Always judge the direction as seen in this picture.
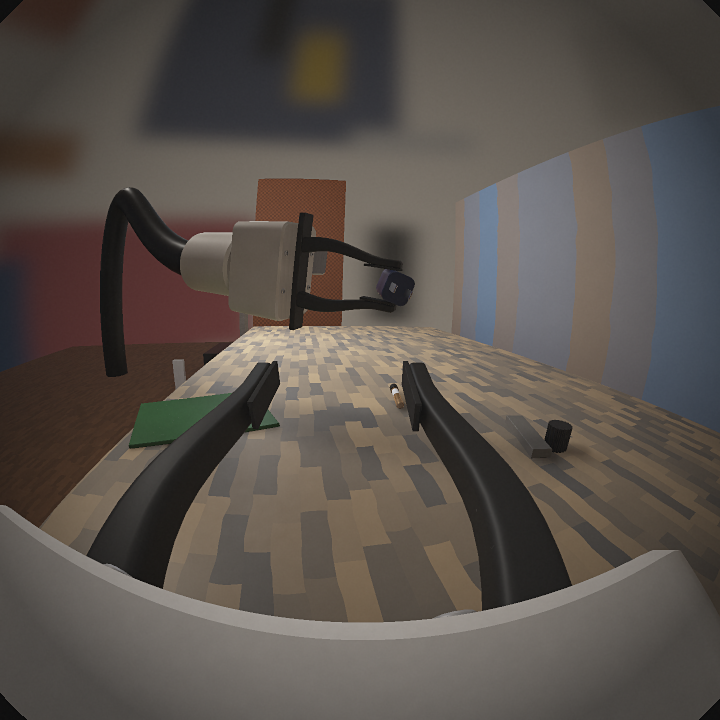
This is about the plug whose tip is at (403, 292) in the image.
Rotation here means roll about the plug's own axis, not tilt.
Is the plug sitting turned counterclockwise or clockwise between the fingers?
clockwise
